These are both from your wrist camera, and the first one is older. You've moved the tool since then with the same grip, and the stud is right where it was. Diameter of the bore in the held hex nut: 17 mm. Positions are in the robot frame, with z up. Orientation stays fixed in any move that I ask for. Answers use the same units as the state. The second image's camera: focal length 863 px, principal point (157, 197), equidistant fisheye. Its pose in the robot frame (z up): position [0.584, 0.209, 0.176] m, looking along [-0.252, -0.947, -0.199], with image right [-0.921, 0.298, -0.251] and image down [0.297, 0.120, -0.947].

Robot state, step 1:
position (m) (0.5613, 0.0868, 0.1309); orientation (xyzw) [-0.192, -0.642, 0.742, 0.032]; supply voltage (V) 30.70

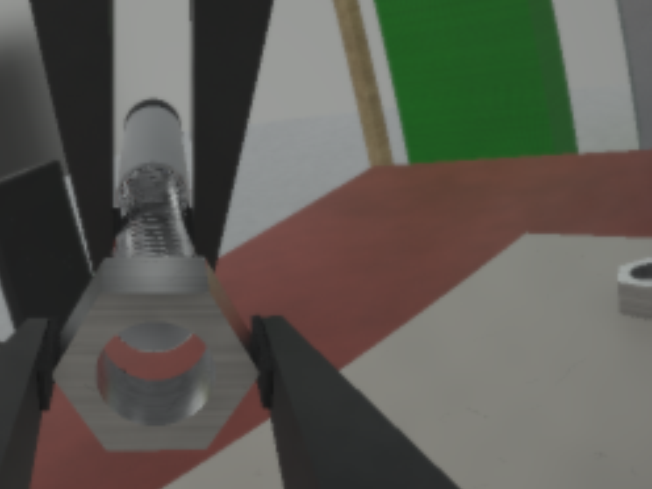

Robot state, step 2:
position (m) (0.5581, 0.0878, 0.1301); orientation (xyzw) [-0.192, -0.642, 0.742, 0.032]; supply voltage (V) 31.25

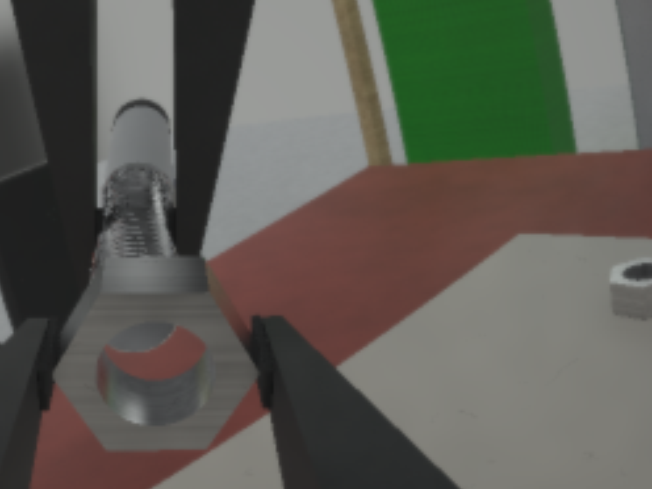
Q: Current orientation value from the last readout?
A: [-0.192, -0.642, 0.742, 0.032]
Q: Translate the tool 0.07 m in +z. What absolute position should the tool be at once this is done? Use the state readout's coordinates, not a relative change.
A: (0.5581, 0.0878, 0.2001)
